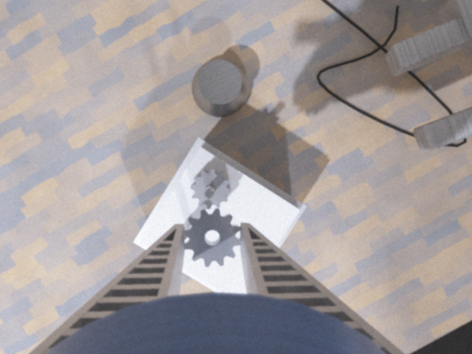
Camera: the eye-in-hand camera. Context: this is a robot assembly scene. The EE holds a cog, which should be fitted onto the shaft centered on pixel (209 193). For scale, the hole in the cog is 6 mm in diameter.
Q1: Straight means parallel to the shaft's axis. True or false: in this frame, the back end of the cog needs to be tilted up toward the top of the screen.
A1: False
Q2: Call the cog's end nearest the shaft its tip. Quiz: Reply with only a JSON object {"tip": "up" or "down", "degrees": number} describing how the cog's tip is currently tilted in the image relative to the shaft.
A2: {"tip": "down", "degrees": 6}
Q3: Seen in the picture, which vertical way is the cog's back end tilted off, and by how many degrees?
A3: Up, 6°
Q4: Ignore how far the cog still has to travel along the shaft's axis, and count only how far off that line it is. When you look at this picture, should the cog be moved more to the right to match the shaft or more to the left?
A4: left
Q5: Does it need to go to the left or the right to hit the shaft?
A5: left
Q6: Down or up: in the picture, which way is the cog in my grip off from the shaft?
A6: down
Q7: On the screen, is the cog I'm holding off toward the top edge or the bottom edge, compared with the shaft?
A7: bottom
